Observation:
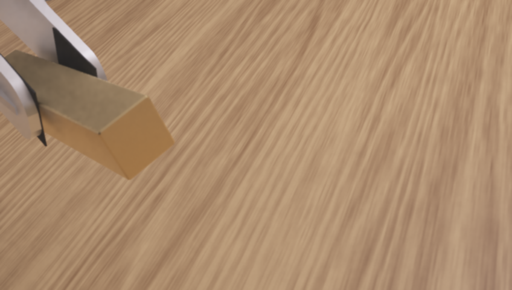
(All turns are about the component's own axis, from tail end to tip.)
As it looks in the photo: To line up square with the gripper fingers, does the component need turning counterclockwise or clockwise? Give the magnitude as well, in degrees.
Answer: 14° clockwise
